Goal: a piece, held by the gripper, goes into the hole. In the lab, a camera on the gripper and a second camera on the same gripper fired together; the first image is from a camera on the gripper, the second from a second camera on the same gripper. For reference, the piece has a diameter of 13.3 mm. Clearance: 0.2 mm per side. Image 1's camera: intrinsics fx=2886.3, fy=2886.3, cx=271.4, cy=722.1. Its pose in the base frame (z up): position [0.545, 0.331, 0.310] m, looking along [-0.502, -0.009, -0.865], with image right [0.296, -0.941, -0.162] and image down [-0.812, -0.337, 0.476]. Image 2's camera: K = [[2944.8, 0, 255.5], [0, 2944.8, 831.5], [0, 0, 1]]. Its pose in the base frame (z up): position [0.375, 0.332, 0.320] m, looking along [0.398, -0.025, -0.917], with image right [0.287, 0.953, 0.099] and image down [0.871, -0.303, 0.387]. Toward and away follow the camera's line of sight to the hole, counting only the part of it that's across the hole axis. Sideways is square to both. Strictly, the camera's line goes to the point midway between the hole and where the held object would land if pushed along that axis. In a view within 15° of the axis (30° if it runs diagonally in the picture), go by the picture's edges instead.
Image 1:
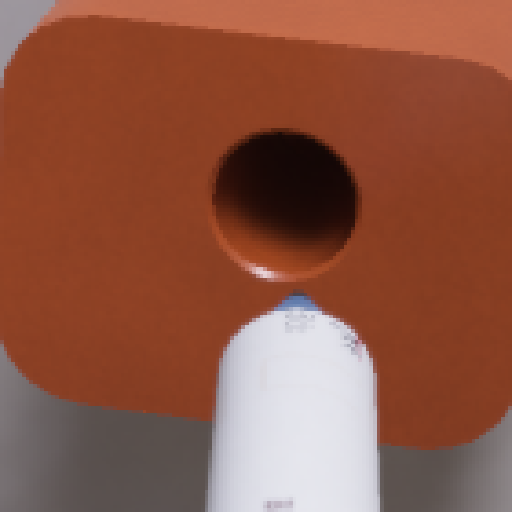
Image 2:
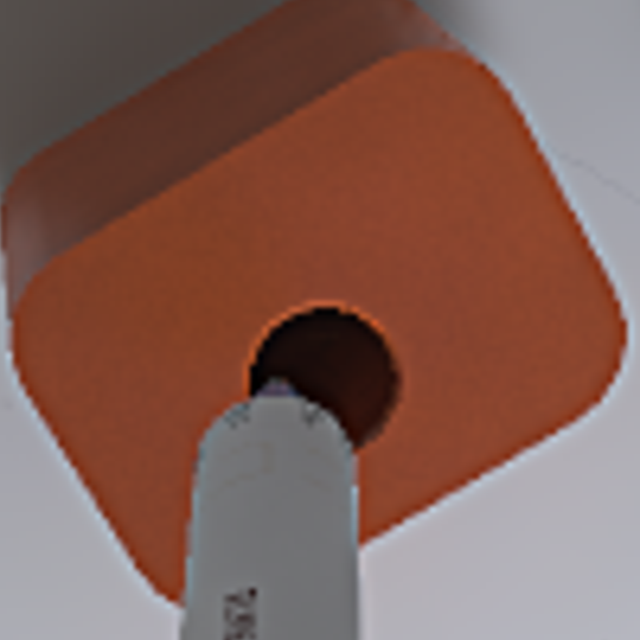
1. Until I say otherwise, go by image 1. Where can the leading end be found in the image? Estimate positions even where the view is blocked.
x=298, y=296
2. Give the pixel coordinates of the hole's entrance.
x=283, y=205
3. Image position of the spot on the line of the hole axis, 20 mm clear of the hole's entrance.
x=247, y=279
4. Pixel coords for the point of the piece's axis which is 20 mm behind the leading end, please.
x=296, y=377
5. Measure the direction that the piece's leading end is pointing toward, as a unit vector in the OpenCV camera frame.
[0.02, -0.47, 0.88]
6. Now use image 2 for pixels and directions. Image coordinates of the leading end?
x=278, y=384
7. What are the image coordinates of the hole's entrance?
x=323, y=381
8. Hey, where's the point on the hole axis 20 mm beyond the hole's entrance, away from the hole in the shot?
x=350, y=438
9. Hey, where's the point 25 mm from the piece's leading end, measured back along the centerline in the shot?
x=275, y=487
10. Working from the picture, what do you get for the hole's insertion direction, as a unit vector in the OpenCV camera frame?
[-0.10, -0.39, 0.92]
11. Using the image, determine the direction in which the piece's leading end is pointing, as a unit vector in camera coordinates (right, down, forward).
[0.02, -0.47, 0.88]
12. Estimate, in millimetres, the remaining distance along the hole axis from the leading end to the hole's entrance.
10.3 mm
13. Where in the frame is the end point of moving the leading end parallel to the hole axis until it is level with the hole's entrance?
x=266, y=356
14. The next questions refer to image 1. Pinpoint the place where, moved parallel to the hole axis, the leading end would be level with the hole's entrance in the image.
x=314, y=258
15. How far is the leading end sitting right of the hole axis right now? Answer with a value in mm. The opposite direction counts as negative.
4.7
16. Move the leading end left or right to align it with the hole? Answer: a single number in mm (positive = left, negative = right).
4.7
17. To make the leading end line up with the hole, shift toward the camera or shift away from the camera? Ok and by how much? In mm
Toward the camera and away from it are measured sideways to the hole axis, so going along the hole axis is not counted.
Toward, 3.4 mm
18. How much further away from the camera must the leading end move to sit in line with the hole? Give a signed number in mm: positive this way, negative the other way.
-3.4
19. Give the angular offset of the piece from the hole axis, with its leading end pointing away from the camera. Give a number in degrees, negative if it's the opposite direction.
4
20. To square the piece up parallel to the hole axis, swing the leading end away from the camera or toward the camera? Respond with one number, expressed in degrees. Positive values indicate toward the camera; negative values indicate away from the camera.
4
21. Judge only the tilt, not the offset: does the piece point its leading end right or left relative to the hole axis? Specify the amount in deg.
Left, 7°
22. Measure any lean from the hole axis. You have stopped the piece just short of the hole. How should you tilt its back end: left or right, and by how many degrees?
Left, 7°
